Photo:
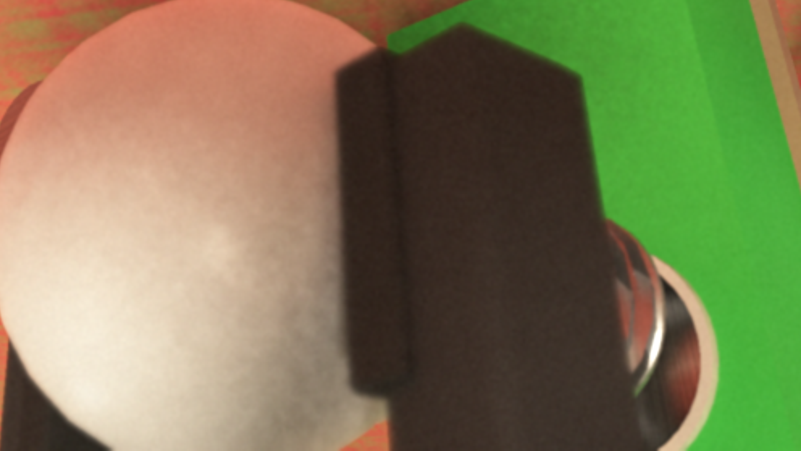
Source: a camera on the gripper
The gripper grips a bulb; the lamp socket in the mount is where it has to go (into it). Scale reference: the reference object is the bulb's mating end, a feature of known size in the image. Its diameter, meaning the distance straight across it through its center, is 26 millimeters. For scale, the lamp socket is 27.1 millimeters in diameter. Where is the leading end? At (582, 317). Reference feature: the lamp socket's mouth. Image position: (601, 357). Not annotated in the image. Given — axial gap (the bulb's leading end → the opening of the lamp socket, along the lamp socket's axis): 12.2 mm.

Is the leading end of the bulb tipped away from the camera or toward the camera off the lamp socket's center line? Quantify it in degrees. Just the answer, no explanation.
Toward, 9°

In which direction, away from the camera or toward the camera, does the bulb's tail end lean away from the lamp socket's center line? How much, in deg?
Away, 9°

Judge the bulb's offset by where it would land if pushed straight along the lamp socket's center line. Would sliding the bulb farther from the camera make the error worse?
No

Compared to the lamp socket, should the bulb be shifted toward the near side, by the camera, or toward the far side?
Toward the far side, 3 mm.
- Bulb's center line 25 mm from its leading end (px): (441, 281)
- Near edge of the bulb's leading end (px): (661, 340)
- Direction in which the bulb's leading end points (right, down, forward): [0.78, 0.30, 0.55]
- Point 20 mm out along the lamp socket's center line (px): (521, 334)
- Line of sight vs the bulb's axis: 39°
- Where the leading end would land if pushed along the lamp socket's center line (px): (628, 332)
